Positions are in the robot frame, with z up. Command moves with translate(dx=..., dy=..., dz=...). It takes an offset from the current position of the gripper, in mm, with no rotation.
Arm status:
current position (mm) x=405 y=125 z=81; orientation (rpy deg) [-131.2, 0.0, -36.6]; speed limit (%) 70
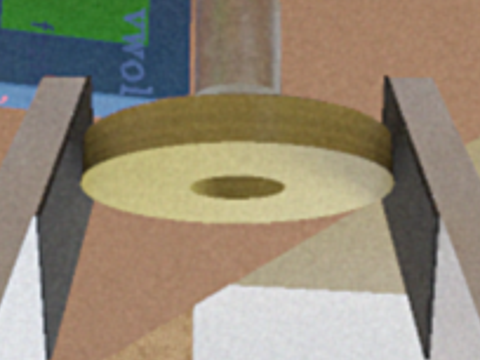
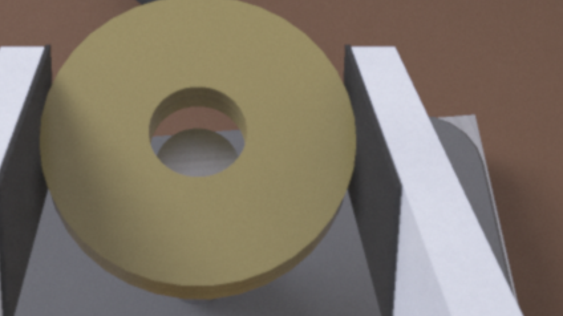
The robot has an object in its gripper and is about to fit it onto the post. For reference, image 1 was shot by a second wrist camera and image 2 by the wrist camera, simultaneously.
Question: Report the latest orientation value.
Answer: [-131.2, 0.0, -36.6]

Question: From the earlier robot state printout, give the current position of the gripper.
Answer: x=405 y=125 z=81

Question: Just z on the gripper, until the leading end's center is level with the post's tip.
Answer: translate(dx=0, dy=0, dz=-6)
